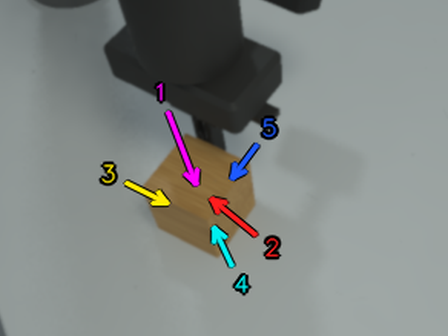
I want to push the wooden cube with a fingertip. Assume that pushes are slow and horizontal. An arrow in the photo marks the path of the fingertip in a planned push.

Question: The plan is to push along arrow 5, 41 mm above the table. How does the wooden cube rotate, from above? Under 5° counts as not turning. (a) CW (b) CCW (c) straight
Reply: a
